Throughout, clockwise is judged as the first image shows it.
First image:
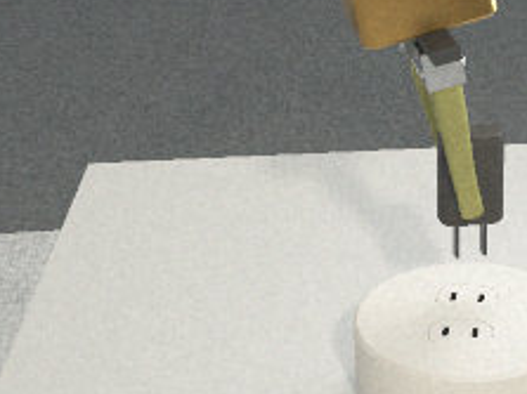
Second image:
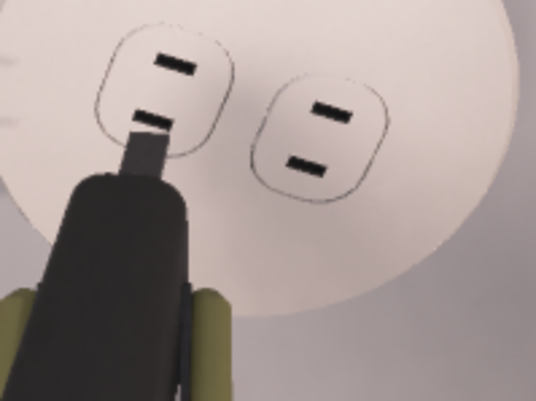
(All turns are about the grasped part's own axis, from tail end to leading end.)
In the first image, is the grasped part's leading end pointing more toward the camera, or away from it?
away
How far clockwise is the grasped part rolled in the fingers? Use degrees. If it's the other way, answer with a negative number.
+0.1
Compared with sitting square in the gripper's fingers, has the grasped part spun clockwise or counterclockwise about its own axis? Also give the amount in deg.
clockwise, 0.1°
